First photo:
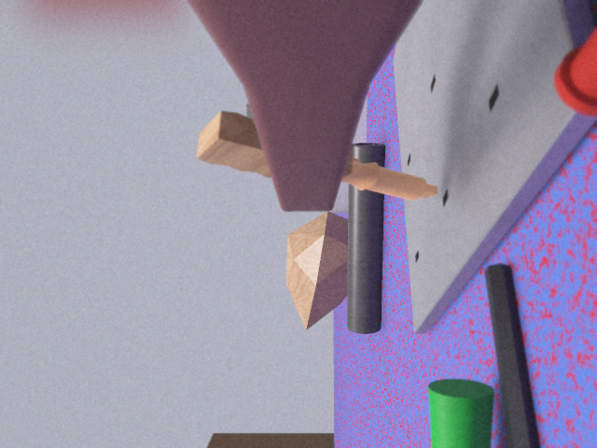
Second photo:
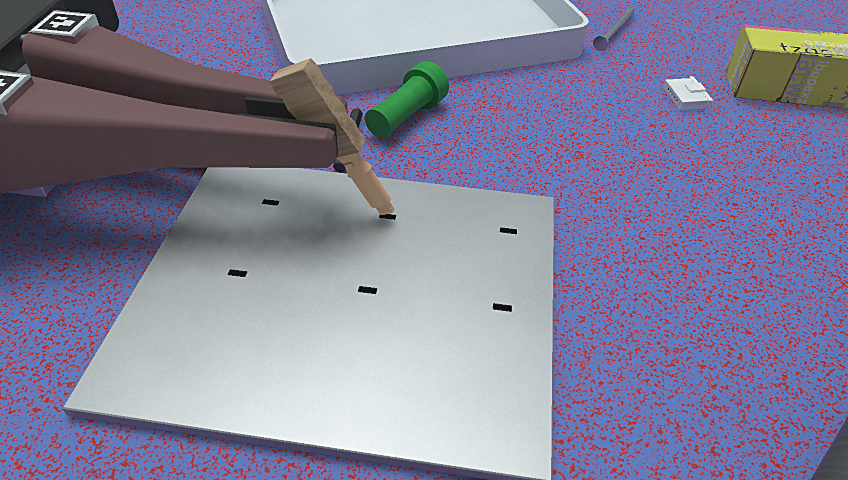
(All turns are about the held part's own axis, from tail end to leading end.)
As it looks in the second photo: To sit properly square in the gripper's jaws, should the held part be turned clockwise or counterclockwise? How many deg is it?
9° counterclockwise
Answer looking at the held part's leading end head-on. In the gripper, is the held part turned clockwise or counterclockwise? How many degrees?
9° counterclockwise
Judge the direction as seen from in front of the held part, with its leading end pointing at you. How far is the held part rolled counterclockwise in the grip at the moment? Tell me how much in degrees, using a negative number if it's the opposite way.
9
